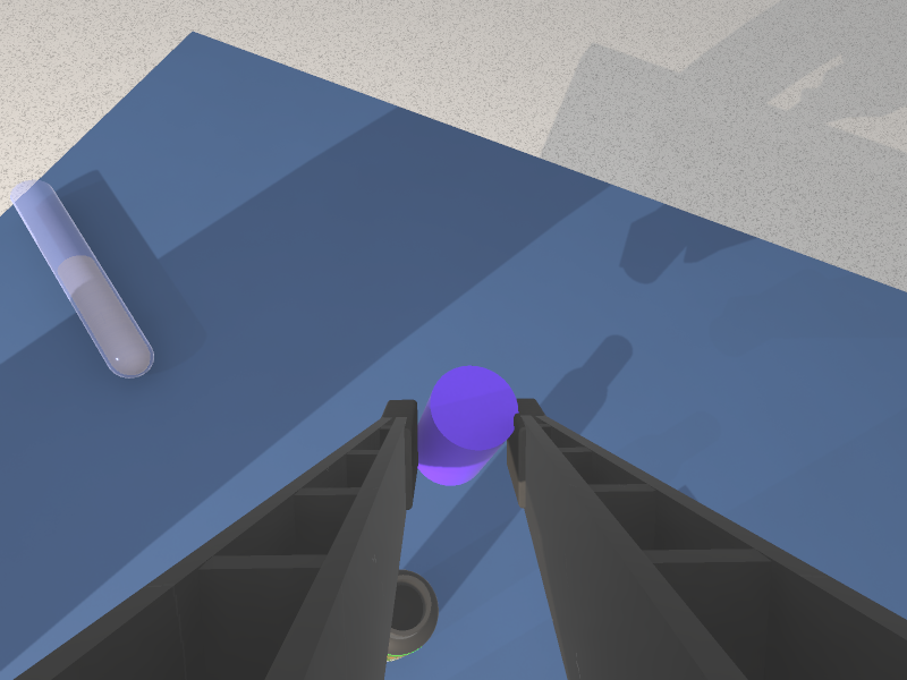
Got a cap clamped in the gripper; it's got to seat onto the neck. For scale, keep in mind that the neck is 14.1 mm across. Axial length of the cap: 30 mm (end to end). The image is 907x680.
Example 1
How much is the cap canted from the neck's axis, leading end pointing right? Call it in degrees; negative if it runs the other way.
-3.8
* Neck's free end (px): (403, 604)
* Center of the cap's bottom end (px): (448, 448)
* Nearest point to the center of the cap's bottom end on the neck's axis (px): (405, 601)
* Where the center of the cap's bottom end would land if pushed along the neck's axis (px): (445, 456)

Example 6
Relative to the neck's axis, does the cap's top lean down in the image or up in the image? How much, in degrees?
Down, 1.2 deg

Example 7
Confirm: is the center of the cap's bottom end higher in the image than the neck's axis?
Yes
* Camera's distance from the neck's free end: 15.9 cm
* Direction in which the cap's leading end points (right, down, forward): [-0.20, 0.46, 0.87]
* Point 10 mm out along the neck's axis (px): (406, 599)
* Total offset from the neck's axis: 39.2 mm
